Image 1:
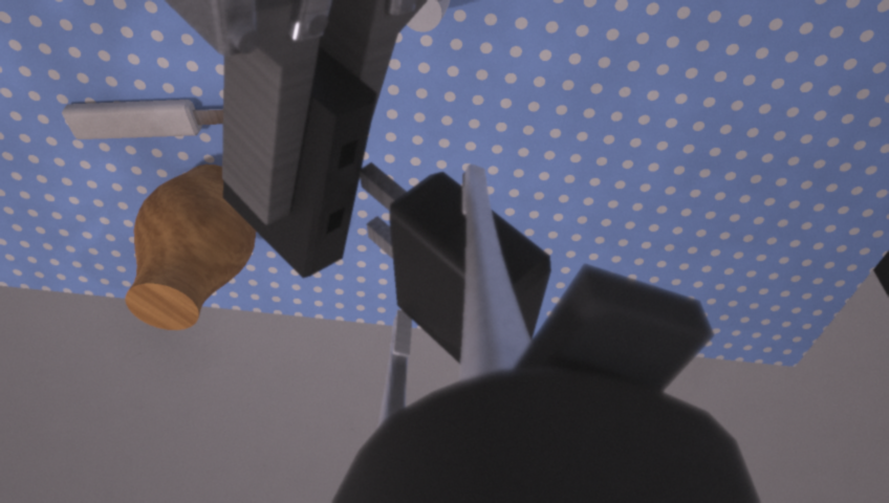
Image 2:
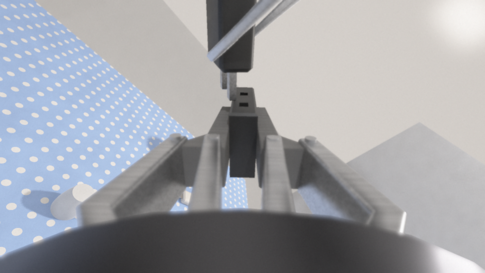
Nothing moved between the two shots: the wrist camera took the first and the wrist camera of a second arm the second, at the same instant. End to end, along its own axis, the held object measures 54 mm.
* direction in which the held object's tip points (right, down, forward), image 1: [-0.70, -0.60, 0.38]
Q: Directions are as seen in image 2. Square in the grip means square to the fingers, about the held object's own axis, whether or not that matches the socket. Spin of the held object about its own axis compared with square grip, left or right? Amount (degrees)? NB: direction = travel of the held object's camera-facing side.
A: right, 26.6°
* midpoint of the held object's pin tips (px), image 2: [227, 93]
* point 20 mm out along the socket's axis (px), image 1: [396, 239]
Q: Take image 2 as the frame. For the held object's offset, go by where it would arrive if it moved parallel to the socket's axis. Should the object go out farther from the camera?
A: No
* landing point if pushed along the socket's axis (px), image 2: [227, 94]
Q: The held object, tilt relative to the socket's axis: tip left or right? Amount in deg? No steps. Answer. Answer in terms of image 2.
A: left, 1.0°
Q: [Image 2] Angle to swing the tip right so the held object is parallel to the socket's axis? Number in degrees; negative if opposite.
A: 1.0
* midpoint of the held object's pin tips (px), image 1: [368, 201]
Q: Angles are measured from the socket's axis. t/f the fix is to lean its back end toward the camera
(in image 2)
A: false
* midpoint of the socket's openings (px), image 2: [243, 98]
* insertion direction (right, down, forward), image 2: [-0.02, 0.90, 0.43]
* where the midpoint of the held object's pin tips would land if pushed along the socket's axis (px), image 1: [366, 199]
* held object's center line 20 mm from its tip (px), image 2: [227, 59]
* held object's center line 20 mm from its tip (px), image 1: [421, 246]
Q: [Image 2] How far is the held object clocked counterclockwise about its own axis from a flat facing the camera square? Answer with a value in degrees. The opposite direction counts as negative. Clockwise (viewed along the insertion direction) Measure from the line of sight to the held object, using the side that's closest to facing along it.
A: 12.0
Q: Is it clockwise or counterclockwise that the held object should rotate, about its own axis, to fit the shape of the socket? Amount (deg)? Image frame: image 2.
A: clockwise, 16.1°
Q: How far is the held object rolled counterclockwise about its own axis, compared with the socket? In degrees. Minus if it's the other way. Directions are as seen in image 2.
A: 16.1
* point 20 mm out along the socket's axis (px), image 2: [244, 63]
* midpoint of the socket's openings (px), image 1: [341, 189]
